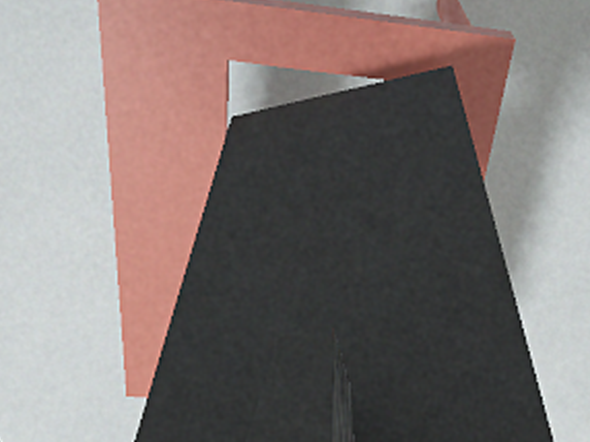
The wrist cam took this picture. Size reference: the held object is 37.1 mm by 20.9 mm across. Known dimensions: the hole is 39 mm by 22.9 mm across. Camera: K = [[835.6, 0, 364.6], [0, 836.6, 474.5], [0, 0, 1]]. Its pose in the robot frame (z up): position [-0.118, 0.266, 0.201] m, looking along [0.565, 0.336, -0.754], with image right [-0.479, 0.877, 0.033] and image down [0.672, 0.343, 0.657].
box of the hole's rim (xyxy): [224, 60, 452, 213]

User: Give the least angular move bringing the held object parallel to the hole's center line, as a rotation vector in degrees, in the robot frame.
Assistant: [0, -2, 0]

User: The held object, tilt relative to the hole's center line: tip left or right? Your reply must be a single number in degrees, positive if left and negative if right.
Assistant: -1
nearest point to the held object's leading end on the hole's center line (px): (334, 160)

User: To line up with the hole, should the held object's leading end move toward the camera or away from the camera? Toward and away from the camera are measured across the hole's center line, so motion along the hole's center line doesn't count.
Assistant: away

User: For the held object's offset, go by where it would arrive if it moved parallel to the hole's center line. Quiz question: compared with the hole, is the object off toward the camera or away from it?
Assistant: Toward it
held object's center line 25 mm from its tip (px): (354, 219)

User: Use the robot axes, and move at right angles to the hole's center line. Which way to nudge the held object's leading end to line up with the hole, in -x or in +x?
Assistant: +x
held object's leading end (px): (354, 153)

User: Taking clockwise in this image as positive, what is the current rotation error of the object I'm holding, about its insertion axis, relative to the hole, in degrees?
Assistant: -20°

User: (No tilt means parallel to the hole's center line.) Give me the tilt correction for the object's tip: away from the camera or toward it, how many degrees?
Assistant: Away from the camera, 2°

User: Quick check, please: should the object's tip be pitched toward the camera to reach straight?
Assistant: No
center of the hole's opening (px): (334, 141)
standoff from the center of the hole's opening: 9 mm
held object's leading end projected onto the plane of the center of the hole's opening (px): (353, 135)
